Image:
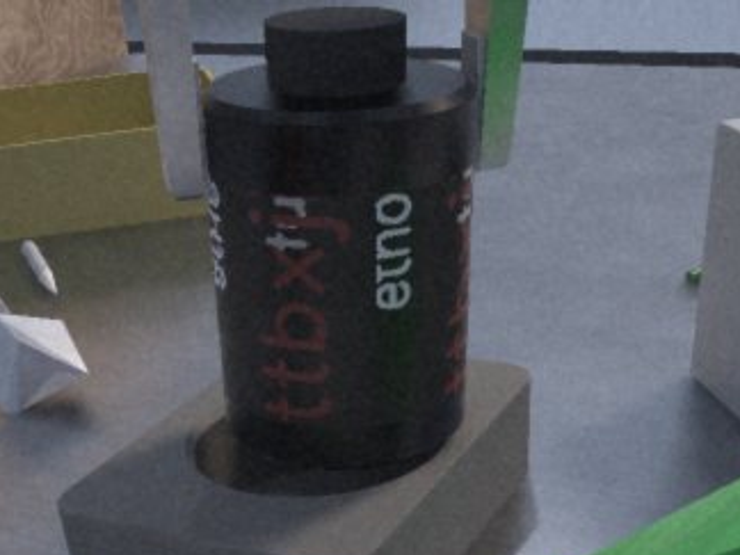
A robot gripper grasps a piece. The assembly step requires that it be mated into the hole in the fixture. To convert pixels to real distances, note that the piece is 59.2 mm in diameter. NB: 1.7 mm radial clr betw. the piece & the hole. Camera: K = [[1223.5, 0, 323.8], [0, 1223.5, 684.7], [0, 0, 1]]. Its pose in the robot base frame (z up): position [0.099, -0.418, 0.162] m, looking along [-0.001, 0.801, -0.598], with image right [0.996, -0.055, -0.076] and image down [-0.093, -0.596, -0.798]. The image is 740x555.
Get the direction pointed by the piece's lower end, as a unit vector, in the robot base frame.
[-0.04, 0.01, -1.00]

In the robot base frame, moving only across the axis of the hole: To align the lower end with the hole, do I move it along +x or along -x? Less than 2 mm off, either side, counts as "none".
-x

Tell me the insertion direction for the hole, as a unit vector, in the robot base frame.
[0.00, 0.00, -1.00]

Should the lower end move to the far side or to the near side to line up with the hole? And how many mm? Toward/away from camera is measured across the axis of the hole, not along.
0.7 mm to the near side

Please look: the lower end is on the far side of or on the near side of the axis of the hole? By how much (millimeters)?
0.7 mm to the far side

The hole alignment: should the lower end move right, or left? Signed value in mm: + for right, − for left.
-7.6

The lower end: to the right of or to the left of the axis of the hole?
Right

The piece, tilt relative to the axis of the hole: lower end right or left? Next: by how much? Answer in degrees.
2° left

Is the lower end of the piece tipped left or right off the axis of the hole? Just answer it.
Left
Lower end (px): (345, 419)
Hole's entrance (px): (316, 433)
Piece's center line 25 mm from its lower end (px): (342, 321)
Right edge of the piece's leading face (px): (455, 414)
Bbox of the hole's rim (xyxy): [193, 383, 440, 492]
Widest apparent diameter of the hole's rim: 249 px
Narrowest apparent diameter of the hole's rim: 107 px
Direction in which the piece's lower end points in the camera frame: [0.03, 0.80, 0.60]
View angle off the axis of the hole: 65°
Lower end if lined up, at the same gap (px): (315, 423)
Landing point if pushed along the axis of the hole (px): (346, 429)
